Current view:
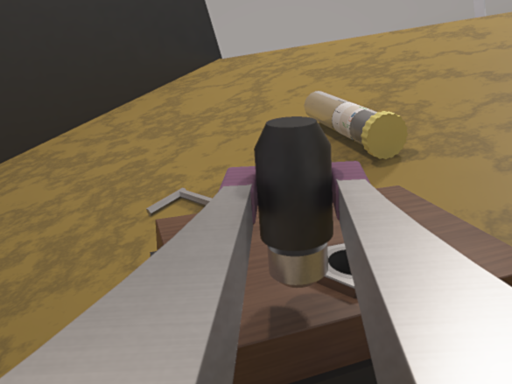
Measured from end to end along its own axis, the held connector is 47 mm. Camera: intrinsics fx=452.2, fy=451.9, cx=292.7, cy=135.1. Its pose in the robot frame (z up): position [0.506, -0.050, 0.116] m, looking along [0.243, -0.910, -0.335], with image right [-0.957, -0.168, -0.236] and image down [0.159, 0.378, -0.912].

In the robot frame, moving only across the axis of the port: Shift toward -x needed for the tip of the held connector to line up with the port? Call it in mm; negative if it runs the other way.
15
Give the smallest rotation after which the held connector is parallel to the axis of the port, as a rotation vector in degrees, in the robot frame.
[1, -4, 0]
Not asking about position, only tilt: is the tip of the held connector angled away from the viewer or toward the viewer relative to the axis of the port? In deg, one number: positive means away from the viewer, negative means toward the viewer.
1
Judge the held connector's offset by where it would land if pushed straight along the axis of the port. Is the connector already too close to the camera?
Yes
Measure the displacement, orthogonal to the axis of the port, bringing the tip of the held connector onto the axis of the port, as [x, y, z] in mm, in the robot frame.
[-14.7, -20.4, -6.8]
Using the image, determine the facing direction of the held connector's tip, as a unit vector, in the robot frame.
[0.17, 0.14, -0.98]
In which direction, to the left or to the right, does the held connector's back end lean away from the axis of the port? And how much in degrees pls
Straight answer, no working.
4° left
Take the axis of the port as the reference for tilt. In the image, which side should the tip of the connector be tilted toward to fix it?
Left
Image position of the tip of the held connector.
[298, 276]
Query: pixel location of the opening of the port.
[354, 261]
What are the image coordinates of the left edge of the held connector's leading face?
[278, 276]
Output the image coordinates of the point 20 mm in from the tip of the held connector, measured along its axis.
[295, 214]
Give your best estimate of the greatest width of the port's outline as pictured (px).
53
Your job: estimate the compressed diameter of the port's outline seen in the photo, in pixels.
26
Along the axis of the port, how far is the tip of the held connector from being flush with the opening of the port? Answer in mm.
5 mm
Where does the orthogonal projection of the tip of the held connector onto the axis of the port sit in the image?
[355, 248]
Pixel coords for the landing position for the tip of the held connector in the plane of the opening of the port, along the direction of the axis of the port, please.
[298, 290]
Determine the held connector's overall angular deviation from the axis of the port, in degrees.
4
